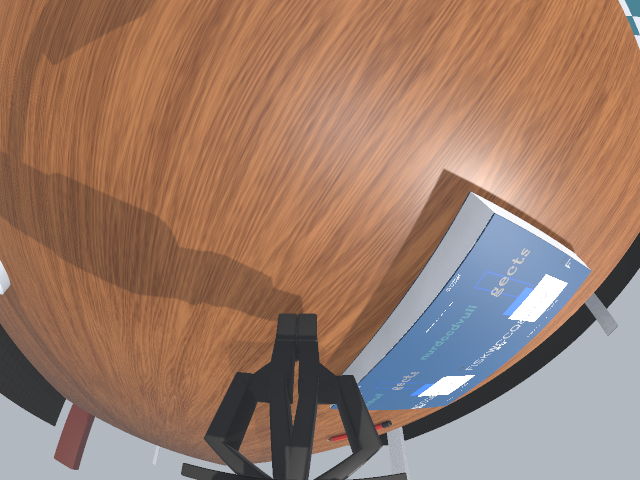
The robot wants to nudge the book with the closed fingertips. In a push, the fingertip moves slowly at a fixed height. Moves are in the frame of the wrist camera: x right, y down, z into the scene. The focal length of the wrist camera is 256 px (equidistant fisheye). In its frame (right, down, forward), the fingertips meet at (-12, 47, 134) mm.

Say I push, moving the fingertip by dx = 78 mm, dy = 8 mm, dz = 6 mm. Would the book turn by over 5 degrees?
Yes.
